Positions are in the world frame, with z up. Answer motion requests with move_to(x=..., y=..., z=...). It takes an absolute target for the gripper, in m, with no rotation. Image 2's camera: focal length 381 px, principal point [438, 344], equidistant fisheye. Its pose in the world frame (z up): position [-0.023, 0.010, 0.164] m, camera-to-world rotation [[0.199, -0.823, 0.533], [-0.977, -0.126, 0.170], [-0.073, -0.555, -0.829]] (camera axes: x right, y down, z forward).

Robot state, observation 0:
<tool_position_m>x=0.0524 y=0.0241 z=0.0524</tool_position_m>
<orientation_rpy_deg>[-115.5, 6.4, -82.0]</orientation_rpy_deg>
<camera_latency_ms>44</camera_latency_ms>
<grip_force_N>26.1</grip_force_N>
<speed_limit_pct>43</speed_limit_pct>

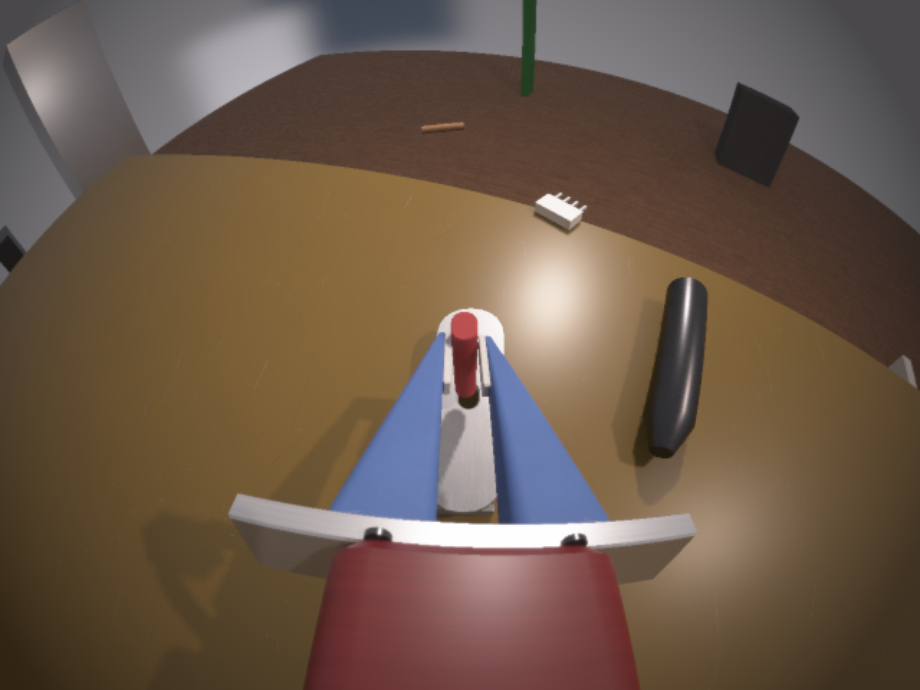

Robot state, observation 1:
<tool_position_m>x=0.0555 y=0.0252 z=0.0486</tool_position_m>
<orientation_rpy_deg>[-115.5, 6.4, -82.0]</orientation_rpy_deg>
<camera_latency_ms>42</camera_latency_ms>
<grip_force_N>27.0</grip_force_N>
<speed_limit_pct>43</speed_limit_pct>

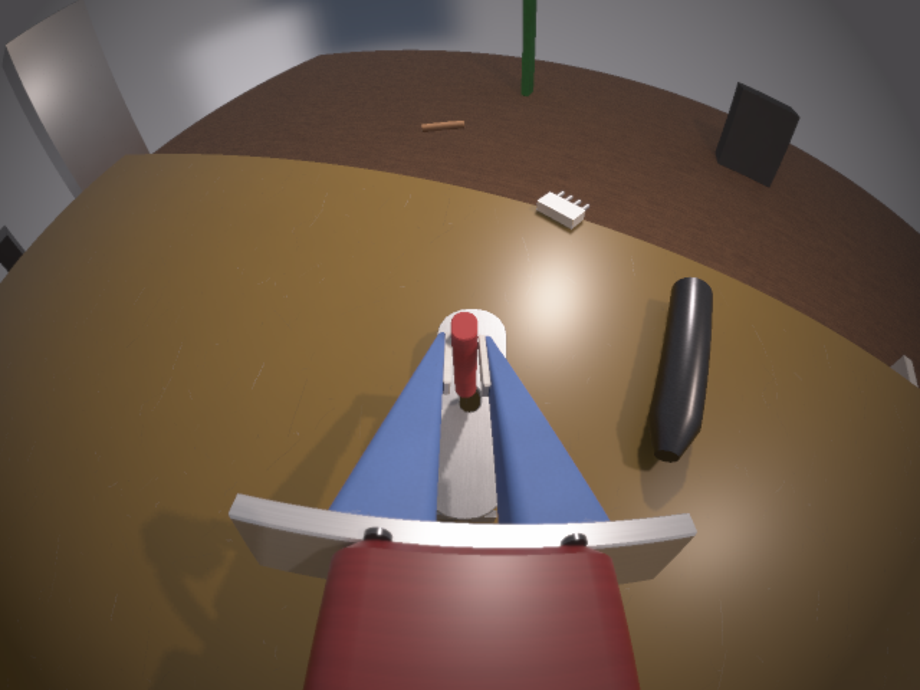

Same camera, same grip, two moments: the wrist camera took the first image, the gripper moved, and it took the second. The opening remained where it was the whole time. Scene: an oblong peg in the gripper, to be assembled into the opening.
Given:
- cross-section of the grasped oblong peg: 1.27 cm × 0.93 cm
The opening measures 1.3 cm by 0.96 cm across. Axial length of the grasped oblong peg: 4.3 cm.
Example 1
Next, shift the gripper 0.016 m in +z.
move_to(x=0.0555, y=0.0252, z=0.0646)
